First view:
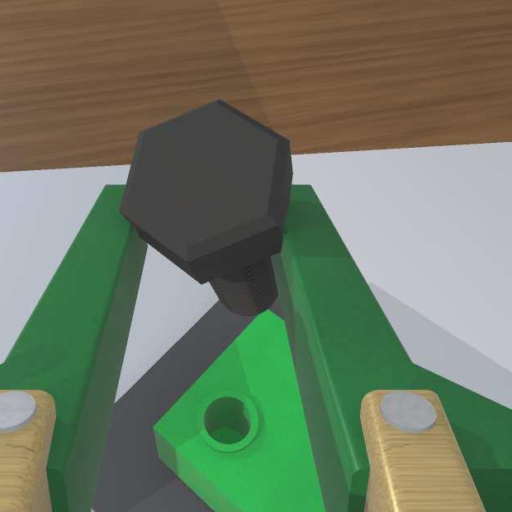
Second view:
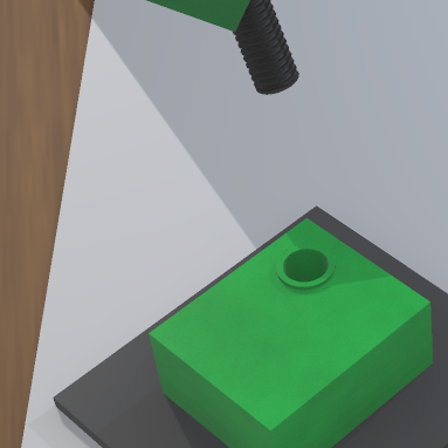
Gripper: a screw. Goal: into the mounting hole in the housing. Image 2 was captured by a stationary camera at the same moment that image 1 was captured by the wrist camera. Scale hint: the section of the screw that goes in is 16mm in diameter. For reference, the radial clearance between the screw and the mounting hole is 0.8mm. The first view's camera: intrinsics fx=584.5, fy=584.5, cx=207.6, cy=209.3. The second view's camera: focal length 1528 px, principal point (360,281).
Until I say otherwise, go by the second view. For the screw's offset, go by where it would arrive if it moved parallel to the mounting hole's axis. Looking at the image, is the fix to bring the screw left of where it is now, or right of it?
The fix is to bring it right.

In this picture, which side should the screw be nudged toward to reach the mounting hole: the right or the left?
It should be nudged toward the right.

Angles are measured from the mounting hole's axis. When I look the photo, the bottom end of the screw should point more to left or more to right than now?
left

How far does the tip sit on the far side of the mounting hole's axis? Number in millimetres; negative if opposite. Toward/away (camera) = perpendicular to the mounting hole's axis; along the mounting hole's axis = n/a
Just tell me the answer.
-2.4

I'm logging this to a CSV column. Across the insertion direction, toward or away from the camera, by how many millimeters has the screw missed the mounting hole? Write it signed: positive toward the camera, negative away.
2.4

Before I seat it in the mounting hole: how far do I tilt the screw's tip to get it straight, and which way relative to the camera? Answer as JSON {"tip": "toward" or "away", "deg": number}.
{"tip": "away", "deg": 13}

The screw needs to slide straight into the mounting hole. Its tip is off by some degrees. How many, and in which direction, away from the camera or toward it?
13 degrees, toward the camera.

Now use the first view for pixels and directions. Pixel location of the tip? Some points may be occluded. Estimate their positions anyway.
(248,286)

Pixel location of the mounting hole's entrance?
(227,419)

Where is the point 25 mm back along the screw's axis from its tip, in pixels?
(233,250)

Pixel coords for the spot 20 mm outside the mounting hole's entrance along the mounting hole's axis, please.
(229,398)

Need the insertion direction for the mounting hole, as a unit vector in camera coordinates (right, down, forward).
[0.00, 0.64, 0.76]

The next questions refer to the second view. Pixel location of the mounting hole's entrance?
(305,265)

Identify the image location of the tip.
(277,83)

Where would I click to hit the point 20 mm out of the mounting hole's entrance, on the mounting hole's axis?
(300,228)

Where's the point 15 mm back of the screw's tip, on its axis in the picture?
(262,44)

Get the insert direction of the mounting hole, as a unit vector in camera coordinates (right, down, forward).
[0.06, 0.68, 0.73]

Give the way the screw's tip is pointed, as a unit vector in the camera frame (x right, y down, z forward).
[0.31, 0.78, 0.54]

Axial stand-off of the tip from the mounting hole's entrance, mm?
91.6 mm

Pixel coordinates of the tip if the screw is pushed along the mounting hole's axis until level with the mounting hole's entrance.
(302,270)

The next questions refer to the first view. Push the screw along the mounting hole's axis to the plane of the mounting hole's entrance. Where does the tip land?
(235,422)
